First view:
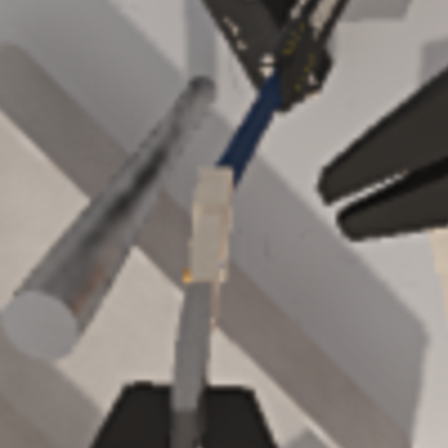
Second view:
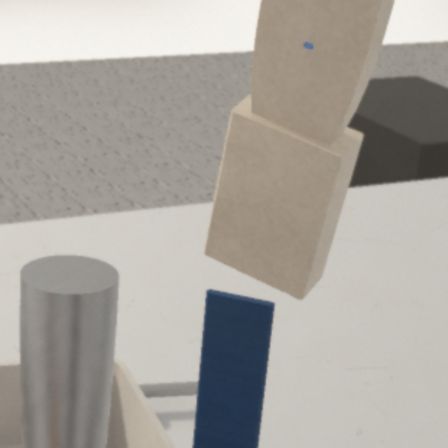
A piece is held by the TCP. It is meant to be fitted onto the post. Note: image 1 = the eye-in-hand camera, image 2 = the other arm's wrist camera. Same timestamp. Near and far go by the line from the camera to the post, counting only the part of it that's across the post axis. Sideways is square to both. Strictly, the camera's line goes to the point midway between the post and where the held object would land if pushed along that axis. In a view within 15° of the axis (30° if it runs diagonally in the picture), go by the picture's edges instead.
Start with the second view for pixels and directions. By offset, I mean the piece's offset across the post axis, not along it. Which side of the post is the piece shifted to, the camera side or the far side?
The camera side, 3.6 mm.

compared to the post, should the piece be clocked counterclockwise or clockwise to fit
counterclockwise

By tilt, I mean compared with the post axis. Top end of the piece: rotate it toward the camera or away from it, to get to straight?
Away

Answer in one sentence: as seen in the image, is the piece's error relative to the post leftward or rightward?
Its error is rightward.

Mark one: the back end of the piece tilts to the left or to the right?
right
